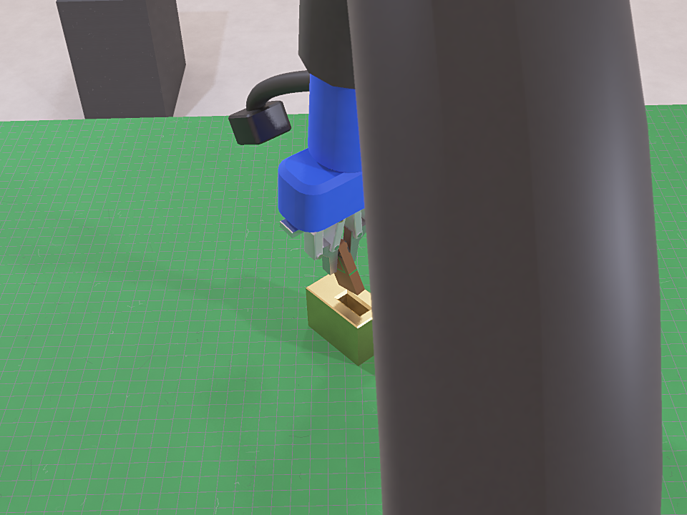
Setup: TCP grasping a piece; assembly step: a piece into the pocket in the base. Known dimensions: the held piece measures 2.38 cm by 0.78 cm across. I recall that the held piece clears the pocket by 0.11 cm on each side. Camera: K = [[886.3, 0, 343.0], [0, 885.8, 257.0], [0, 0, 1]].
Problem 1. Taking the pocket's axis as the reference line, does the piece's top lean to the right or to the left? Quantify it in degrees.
16° left
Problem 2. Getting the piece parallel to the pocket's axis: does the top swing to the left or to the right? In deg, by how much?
16° right
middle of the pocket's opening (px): (353, 302)
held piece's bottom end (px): (351, 287)
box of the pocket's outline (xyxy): [337, 291, 369, 314]
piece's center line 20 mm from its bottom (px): (344, 268)
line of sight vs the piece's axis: 53°
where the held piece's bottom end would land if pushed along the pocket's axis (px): (352, 301)
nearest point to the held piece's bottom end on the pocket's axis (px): (352, 288)
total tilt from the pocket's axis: 17°
